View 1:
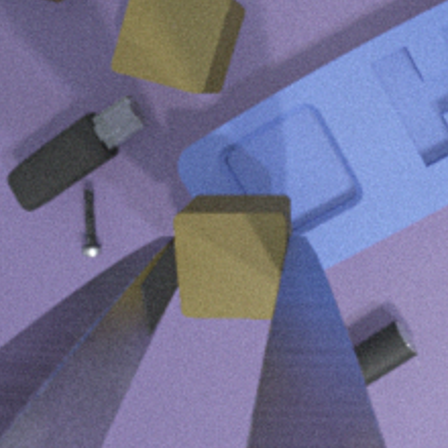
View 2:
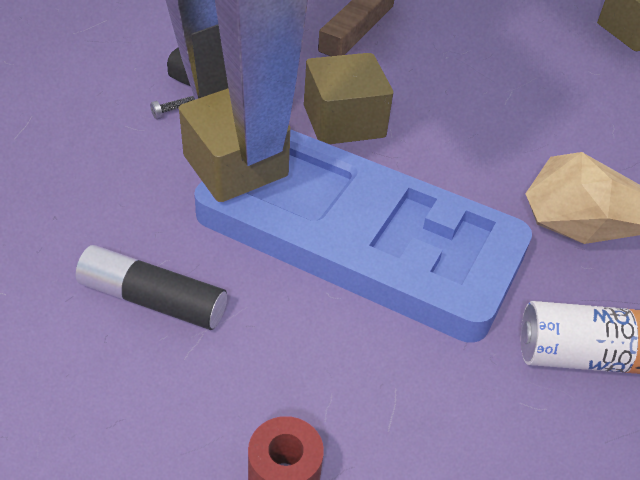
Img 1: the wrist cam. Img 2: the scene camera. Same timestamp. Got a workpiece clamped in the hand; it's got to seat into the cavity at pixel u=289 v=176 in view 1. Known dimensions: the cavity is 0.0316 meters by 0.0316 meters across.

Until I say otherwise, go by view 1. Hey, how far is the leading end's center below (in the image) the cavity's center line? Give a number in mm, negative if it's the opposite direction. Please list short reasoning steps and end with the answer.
Leading end at (242, 242), cavity at (289, 176)
Gap along the axis ≈ 4.7 mm
Pushed straight in, it lands at (245, 238)
Its miss has a component of 62.6 px down in the image
Scale that way ≈ 3.15 px/mm
Offset = 62.6 / 3.15 = 19.9 mm
Final answer: 19.9
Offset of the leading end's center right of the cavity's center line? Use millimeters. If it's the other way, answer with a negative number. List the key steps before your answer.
Leading end at (242, 242), cavity at (289, 176)
Gap along the axis ≈ 4.7 mm
Pushed straight in, it lands at (245, 238)
Its miss has a component of 45.4 px left
Scale that way ≈ 3.17 px/mm
Offset = 45.4 / 3.17 = 14.3 mm
Final answer: -14.3
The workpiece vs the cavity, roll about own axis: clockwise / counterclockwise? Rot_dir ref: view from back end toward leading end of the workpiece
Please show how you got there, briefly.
Across its leading end, its midline runs from (195, 242) to (292, 242)
Matched to the cavity, that would run from (202, 265) to (285, 218)
So it's rolled about 30° clockwise
Final answer: Clockwise
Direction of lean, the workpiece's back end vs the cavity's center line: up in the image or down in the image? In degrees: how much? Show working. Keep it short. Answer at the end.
Leading end at (242, 242)
20 mm back along its center line: (232, 264)
If it were straight, that would be at (229, 261)
The difference has a component of 2.6 px down in the image
At about 3.48 px/mm, that's 2.6 / 3.48 = 0.7 mm
Its back end leans asin(0.7 / 20) = 2° that way, so its leading end points up in the image
Final answer: Down, 2°
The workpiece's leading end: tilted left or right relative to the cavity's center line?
Left
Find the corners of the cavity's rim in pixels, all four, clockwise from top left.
(220, 157), (308, 105), (359, 196), (271, 244)
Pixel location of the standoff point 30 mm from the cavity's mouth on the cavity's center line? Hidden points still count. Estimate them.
(276, 193)
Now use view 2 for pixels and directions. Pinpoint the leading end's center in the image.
(235, 163)
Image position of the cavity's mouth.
(299, 178)
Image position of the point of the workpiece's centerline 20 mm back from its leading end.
(234, 124)
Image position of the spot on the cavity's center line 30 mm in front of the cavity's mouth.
(303, 115)
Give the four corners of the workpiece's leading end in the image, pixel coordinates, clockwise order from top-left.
(181, 152), (251, 126), (291, 175), (218, 204)
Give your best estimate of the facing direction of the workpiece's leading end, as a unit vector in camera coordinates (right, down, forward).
[-0.06, 0.64, 0.77]
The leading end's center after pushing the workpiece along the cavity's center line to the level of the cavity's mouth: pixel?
(235, 173)
